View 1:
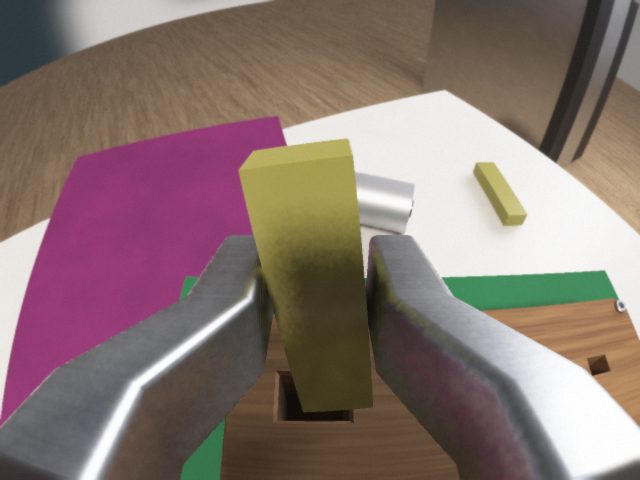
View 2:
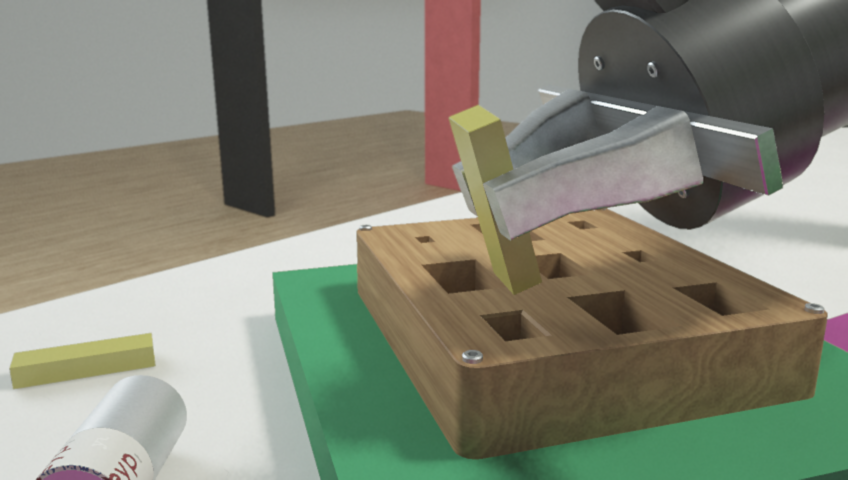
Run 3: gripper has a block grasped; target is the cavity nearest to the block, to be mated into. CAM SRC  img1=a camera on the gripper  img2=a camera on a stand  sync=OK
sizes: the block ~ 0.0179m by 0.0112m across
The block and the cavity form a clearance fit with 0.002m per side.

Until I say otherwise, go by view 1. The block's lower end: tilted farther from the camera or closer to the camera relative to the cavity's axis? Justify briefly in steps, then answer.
If it were straight, the block would be seen about 17° from end-on
It's seen about 37° from end-on
Its back end leans 37 - 17 = 20° farther from the camera, so its lower end points closer to the camera
So: closer
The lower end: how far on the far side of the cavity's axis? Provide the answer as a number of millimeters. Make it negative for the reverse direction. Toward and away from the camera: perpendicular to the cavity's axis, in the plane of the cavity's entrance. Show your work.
View 1: lower end at (337,393), cavity at (313,397)
View 2: lower end at (517,277), cavity at (514,324)
Let g be the gap along the axis, d the offset away from view 1's camera, and s the offset to the right in view 1
s ≈ 6.9 mm
In view 1 it looks 0.4 mm out along the axis: 0.29 g + 0.95 d - 0.1 s = 0.4
In view 2 it looks 16.9 mm out along the axis: 0.92 g - 0.15 d + 0.37 s = 16.9
Solving: g = 15.0 mm, d = -3.4 mm
So: -3.4
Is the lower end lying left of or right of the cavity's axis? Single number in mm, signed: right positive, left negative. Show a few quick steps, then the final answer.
Lower end at (337,393), cavity at (313,397)
Gap along the axis ≈ 15.1 mm
Pushed straight in, it lands at (335,408)
Its miss has a component of 22.7 px right
Scale that way ≈ 3.29 px/mm
Offset = 22.7 / 3.29 = 6.9 mm
So: 6.9
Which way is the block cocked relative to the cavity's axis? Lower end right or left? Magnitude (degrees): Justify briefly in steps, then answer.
Lower end at (337,393)
50 mm back along its center line: (309,224)
If it were straight, that would be at (352,291)
The difference has a component of 45.7 px left
At about 6.16 px/mm, that's 45.7 / 6.16 = 7.4 mm
Its back end leans asin(7.4 / 50) = 9° that way, so its lower end points right
So: 9° right
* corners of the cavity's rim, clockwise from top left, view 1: (279,373), (348,374), (350,420), (276,419)
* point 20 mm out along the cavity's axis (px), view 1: (312,375)
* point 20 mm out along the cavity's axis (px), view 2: (516,272)
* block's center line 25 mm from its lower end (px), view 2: (501,219)
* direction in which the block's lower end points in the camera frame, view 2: [0.28, 0.83, 0.49]
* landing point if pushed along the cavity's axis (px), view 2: (516,316)
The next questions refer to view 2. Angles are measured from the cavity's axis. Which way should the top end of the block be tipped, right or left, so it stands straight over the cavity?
It should be tipped right.
